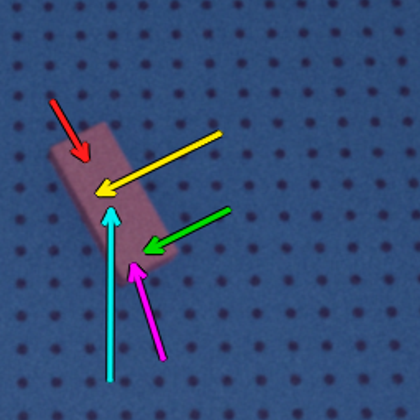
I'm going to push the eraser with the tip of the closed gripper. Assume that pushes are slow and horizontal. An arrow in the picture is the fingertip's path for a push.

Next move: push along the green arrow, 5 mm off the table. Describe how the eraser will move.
It slides, and turns clockwise by about 15° (seen from above).
